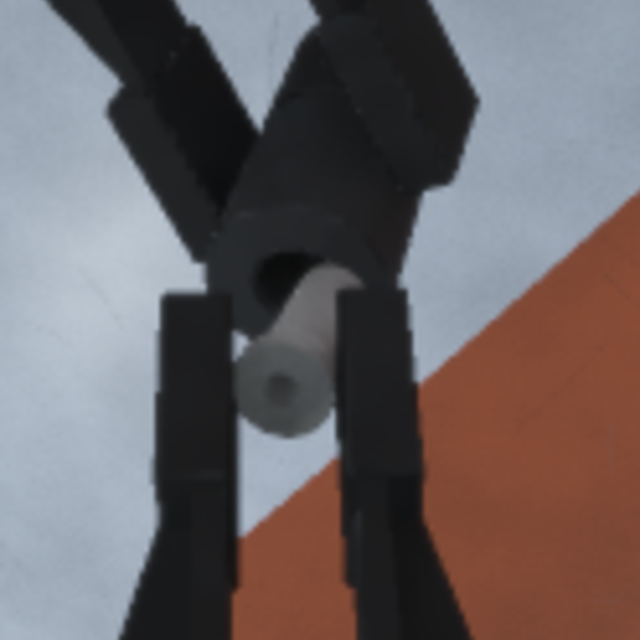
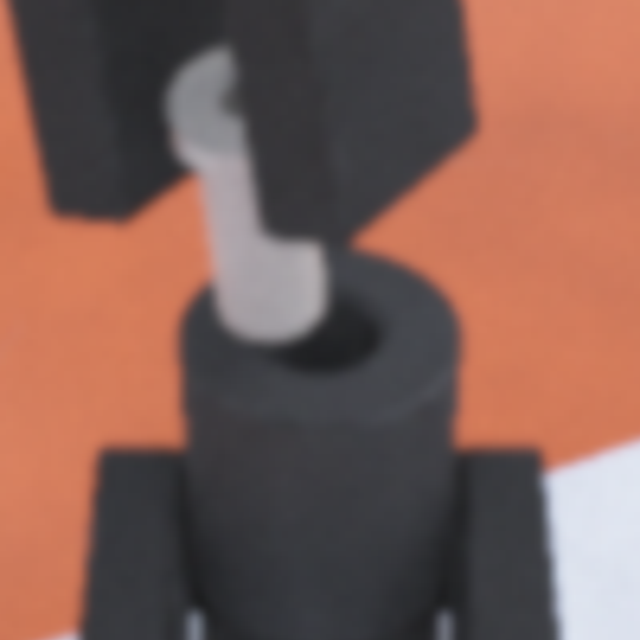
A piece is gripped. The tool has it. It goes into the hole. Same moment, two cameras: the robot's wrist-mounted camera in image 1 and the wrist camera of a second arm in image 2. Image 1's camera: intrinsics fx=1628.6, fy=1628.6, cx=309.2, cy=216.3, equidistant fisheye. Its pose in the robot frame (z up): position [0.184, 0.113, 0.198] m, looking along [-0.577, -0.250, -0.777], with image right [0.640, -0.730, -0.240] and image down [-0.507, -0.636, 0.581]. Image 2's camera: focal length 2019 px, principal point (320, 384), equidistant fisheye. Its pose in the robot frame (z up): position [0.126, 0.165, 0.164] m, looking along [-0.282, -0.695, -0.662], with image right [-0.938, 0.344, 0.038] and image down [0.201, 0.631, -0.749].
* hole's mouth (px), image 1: (296, 286)
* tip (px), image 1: (332, 298)
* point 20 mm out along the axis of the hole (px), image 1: (247, 422)
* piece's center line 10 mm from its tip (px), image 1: (306, 345)
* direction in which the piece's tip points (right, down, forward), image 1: [0.25, -0.38, 0.89]
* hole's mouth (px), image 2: (319, 328)
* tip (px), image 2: (271, 299)
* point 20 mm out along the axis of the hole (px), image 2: (319, 71)
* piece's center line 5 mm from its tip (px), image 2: (265, 250)
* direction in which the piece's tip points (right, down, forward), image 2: [0.06, 0.60, 0.80]
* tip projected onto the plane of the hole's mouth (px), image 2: (271, 309)
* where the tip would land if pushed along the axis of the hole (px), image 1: (334, 293)
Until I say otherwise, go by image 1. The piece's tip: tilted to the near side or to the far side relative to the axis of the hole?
far side
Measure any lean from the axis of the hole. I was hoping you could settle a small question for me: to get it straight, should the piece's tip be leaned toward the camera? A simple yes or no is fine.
Yes
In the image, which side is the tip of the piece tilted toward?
Right
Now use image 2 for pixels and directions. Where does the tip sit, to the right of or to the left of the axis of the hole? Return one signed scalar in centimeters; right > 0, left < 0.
-0.32
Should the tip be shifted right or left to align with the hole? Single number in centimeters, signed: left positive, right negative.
-0.32
